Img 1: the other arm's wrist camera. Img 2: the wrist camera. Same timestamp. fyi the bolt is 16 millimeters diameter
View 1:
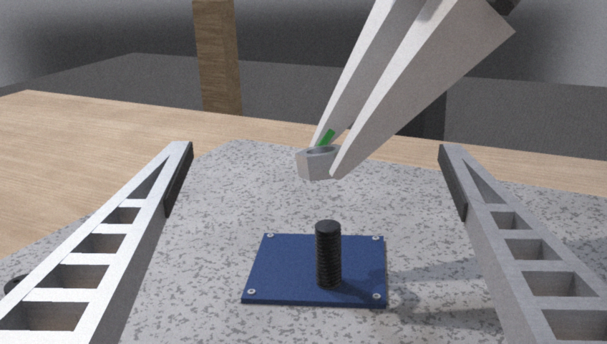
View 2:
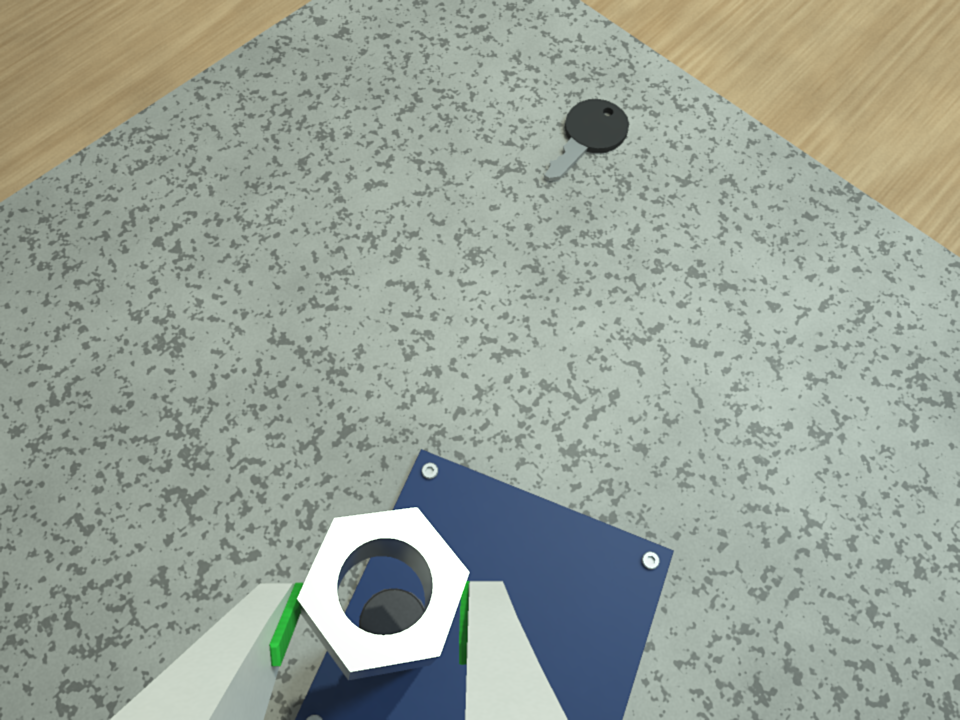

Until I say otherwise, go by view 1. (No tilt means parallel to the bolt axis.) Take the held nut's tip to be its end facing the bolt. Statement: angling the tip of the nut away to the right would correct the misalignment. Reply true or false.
false
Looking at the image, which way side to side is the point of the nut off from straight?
Right
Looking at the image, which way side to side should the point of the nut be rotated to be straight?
Left
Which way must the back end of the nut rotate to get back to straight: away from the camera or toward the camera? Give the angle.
Toward the camera, 8°
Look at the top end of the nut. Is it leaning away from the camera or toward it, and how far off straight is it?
Away from the camera, 8 degrees
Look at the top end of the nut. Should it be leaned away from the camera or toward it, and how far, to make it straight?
Toward the camera, 8 degrees
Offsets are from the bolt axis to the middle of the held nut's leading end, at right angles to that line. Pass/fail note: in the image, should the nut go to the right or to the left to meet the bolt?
To the right
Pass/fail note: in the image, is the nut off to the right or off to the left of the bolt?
Off to the left
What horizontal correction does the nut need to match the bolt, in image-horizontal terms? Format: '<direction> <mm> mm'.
right 1.2 mm
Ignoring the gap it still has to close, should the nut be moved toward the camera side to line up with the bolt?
Yes
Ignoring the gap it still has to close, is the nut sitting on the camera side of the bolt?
No
